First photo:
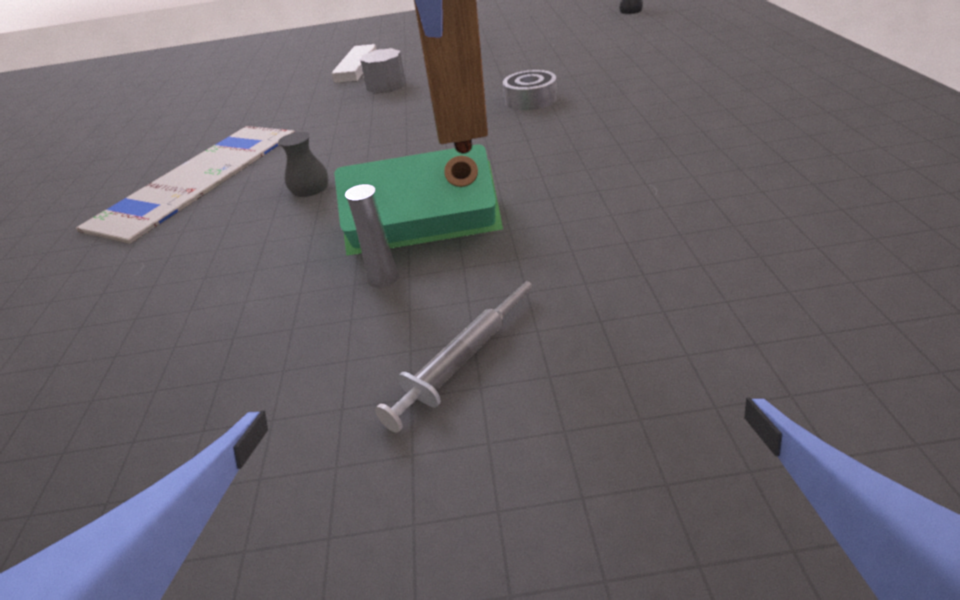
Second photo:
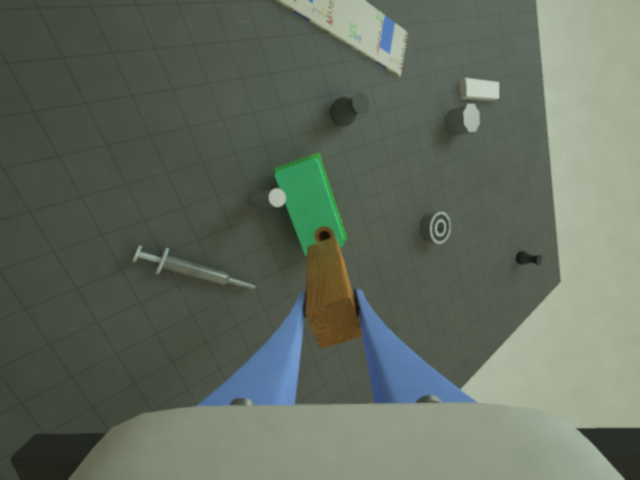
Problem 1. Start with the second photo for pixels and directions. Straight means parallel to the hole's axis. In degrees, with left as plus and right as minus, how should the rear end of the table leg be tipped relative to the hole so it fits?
+2°
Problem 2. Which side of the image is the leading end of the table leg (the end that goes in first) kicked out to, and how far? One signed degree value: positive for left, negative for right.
2°
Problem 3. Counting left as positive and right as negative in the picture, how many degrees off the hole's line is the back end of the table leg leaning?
-2°
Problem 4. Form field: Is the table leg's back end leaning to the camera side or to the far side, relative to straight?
The back end leans 2° to the camera side.
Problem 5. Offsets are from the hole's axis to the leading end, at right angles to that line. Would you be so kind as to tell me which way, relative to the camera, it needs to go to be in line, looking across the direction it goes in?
Toward the camera
